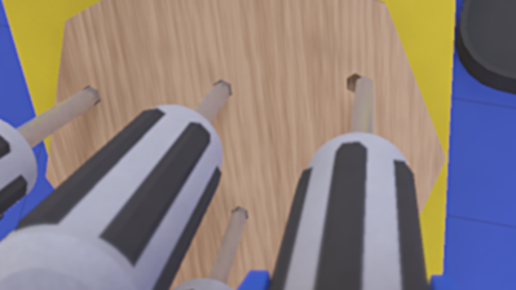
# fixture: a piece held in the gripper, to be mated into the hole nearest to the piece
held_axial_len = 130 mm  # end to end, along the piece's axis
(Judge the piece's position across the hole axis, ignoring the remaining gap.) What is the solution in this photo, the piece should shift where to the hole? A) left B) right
A
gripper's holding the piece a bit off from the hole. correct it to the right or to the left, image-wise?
to the left
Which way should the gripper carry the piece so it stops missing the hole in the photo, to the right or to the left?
It should carry it to the left.
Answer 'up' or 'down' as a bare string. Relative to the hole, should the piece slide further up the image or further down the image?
down
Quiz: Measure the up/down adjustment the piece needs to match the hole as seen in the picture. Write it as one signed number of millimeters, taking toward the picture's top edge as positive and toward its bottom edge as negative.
-2 mm
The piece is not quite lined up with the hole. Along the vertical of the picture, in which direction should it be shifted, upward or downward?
Downward
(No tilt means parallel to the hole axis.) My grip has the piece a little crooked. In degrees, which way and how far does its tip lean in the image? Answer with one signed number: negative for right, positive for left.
-3.6°
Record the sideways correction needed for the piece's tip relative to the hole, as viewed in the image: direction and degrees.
Left, 3.6°
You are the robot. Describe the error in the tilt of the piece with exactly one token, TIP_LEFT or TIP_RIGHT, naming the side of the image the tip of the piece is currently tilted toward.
TIP_RIGHT
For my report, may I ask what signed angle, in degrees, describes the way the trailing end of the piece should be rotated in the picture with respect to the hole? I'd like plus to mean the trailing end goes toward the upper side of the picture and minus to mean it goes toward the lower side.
+3.7°
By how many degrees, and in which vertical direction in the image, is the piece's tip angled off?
3.7° up
